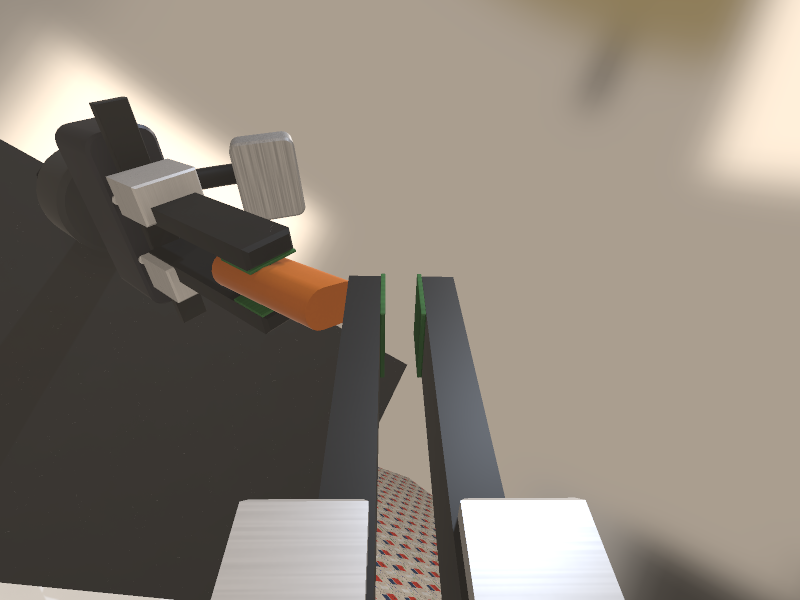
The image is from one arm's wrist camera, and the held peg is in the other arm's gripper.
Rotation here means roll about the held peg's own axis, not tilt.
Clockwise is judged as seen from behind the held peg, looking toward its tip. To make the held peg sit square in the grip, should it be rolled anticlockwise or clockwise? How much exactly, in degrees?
Clockwise, 15.1 degrees

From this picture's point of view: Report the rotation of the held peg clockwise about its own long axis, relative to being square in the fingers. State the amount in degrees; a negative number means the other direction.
15.1

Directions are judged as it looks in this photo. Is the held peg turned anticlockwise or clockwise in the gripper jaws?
Clockwise

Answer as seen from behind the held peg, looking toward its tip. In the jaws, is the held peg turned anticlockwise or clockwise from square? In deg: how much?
Anticlockwise, 15.1 degrees
